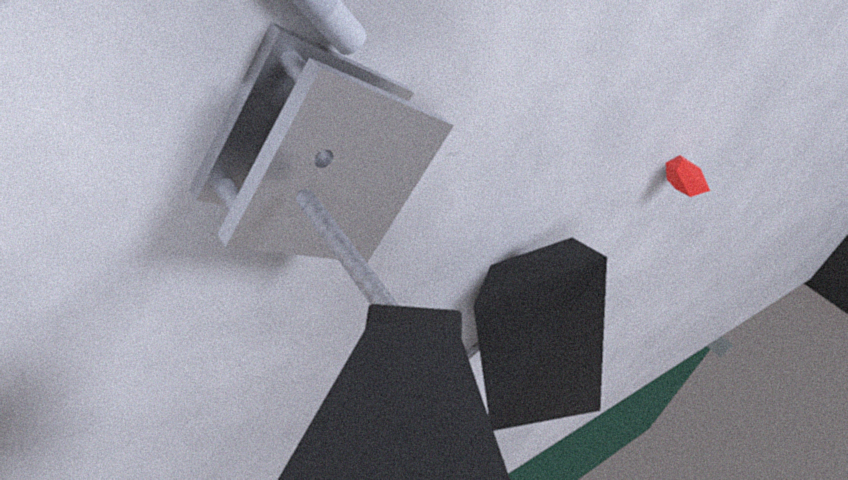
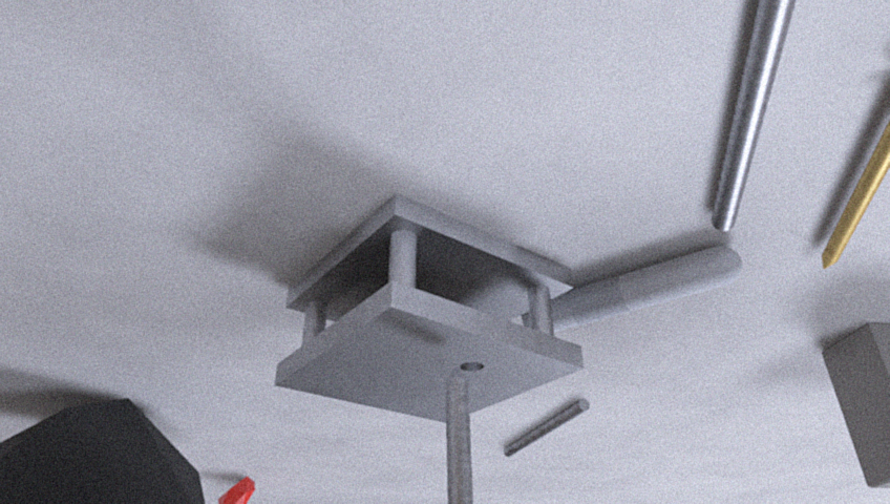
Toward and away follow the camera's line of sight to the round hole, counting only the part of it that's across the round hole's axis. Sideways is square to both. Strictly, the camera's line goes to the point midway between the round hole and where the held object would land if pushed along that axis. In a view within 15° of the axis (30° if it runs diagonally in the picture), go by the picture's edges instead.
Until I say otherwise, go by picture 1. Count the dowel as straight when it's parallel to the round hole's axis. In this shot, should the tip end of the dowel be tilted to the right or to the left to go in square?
It should be tilted to the left.

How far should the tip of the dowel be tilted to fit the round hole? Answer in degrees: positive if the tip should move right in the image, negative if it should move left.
-2.0°

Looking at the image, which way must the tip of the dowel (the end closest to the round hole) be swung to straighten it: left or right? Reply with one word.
left

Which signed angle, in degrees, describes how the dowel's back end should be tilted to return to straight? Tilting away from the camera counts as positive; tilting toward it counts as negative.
+1.7°

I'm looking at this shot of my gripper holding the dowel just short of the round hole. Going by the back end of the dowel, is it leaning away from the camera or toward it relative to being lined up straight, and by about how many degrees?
Toward the camera, 1.7°

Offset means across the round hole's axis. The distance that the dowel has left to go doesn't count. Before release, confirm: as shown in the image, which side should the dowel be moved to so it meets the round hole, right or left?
Right

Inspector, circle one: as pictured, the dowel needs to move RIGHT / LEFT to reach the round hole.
Right
